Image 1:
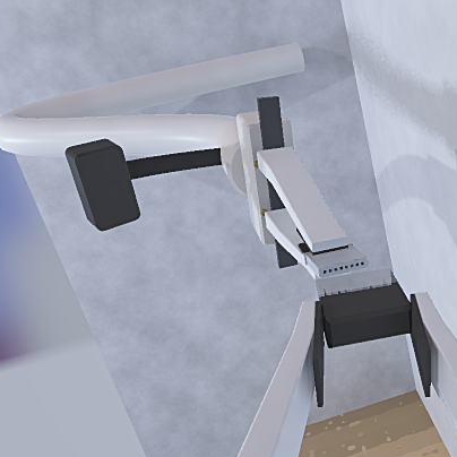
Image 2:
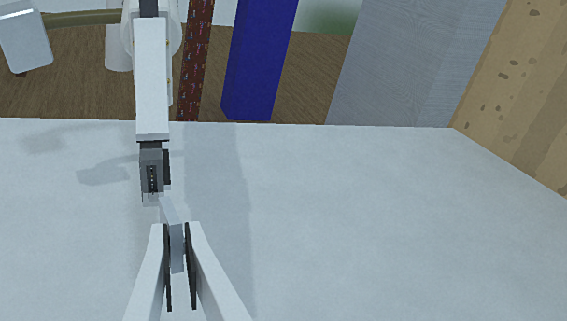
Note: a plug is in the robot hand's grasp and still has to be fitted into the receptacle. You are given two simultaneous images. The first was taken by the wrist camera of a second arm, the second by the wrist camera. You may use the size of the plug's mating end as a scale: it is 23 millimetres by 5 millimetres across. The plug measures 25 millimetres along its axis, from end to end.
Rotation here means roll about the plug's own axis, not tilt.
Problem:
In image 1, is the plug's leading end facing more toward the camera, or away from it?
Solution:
toward
